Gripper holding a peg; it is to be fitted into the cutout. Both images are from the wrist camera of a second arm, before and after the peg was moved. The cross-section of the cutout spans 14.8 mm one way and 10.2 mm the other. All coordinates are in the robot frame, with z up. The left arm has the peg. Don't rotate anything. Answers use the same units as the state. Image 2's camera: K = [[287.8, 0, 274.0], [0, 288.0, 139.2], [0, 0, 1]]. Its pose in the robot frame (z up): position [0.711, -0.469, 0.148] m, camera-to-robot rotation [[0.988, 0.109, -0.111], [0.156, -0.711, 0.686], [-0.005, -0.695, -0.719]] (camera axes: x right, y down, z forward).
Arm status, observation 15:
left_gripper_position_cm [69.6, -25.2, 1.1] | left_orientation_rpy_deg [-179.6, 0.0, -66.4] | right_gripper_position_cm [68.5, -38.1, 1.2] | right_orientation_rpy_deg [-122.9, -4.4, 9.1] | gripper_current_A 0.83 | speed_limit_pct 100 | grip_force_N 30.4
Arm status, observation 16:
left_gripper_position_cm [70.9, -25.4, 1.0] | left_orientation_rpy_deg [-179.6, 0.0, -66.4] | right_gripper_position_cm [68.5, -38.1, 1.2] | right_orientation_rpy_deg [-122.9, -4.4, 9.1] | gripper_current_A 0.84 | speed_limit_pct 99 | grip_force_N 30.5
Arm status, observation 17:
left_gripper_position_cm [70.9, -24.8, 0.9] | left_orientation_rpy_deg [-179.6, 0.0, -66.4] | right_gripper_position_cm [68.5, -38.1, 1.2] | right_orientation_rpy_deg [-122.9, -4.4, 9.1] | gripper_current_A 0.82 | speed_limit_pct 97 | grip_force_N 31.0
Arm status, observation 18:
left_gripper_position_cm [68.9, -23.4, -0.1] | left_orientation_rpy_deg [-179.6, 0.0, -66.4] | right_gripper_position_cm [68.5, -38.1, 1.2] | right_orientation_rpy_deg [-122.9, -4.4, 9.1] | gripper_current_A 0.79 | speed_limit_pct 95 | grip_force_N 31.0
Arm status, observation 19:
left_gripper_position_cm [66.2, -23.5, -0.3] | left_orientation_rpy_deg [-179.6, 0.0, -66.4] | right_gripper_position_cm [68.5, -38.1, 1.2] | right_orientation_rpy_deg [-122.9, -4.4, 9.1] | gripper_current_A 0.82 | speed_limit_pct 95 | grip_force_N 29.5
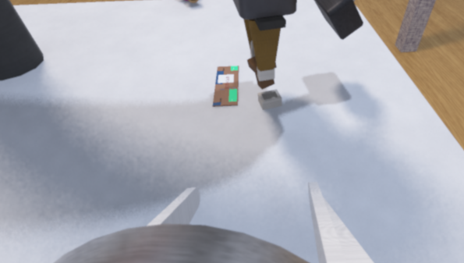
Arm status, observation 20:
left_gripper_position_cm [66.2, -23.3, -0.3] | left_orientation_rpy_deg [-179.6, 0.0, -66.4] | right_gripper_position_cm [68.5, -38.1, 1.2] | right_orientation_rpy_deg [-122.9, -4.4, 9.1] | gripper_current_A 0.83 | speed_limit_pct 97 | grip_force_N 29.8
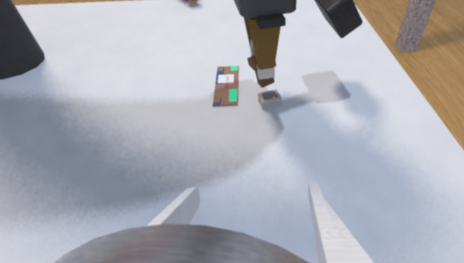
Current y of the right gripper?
-38.1 cm

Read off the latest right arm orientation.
[-122.9, -4.4, 9.1]
